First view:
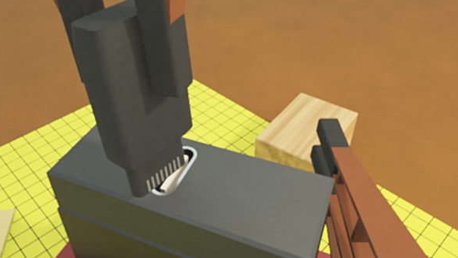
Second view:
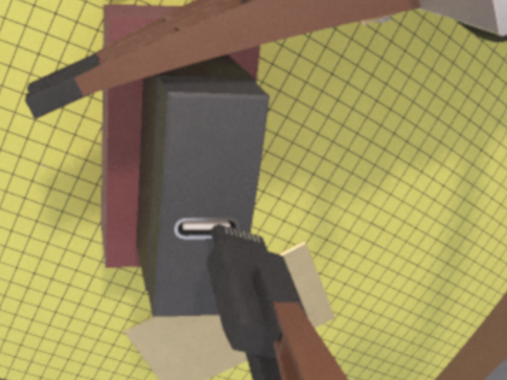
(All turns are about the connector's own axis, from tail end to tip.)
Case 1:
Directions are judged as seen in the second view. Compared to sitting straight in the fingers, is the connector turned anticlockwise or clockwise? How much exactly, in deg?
clockwise, 17°
